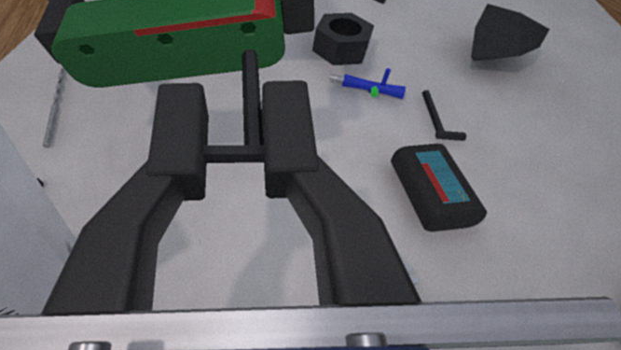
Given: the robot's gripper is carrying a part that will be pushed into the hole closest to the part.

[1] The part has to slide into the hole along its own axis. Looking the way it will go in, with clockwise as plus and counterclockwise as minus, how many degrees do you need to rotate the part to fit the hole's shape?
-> -12°
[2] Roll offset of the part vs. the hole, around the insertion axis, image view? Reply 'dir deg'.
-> cw 12
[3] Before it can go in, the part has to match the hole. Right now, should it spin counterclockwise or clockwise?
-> counterclockwise
